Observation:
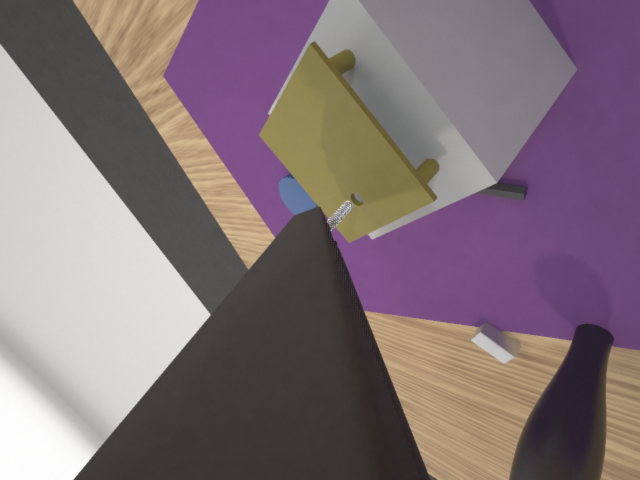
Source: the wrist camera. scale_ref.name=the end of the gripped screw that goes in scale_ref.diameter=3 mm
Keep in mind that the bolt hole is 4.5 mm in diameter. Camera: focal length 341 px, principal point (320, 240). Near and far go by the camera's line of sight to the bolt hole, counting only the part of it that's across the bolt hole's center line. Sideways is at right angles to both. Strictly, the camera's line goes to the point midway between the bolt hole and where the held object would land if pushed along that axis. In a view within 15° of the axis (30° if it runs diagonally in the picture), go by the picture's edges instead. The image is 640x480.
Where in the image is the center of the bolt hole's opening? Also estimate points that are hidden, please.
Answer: (356, 199)

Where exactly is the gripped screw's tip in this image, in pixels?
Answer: (349, 204)

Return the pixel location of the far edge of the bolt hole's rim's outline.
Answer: (353, 202)

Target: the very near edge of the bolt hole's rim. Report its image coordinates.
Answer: (360, 196)

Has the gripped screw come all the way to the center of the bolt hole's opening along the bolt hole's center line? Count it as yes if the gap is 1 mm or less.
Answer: no

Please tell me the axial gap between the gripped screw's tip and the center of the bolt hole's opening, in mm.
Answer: 3.2

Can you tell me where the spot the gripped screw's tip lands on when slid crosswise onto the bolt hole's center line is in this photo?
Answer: (350, 205)

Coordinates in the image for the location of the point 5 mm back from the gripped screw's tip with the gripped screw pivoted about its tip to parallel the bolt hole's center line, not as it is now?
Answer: (339, 213)

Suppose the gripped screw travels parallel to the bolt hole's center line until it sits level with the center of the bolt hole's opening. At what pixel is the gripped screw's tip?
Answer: (355, 198)

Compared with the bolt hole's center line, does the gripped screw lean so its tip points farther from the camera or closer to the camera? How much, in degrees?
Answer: 1 degree closer

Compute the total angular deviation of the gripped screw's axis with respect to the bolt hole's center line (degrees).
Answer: 3
